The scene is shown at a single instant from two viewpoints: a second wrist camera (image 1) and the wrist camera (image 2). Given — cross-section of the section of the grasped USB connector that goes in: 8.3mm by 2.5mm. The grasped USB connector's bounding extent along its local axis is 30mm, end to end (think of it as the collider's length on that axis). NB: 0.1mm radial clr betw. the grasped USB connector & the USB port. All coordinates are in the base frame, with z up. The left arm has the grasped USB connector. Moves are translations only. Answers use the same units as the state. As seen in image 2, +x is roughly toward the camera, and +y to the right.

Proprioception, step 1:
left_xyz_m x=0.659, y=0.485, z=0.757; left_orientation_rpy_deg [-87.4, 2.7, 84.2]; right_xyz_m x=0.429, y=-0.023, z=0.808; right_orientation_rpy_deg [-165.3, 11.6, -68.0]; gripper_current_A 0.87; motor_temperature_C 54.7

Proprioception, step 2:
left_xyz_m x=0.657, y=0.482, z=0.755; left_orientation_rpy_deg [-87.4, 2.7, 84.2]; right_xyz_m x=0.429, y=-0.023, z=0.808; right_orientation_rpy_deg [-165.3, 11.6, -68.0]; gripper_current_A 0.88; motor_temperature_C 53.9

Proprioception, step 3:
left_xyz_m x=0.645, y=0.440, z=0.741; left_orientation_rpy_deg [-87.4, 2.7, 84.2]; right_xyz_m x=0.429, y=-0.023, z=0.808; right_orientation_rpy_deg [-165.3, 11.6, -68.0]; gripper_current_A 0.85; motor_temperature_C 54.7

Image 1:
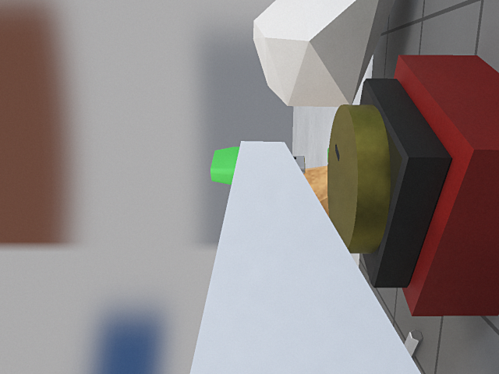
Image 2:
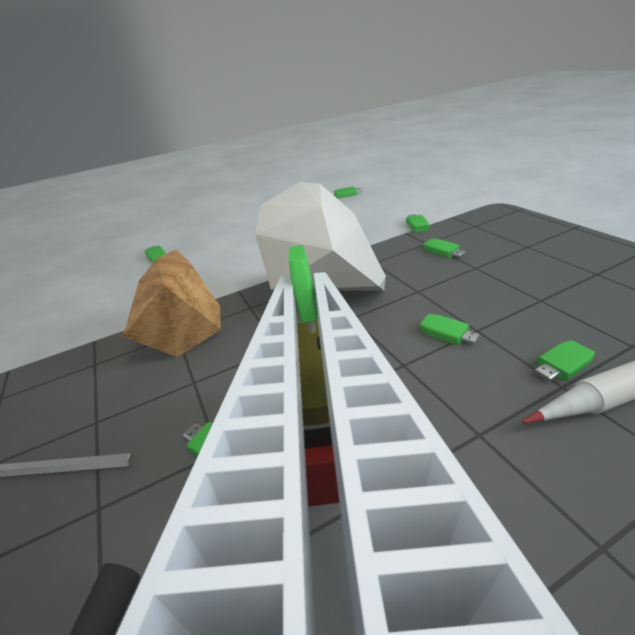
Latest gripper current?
0.85 A
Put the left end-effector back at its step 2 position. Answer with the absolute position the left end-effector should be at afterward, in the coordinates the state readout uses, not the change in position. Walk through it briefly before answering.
Now at x=0.645, y=0.440, z=0.741
Move by x=0.012, y=0.042, z=0.014
x: 0.645 + 0.012 = 0.657
y: 0.440 + 0.042 = 0.482
z: 0.741 + 0.014 = 0.755
So: x=0.657, y=0.482, z=0.755
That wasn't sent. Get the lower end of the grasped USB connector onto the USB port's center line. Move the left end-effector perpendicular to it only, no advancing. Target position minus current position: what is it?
x=-0.003, y=0.003, z=0.000
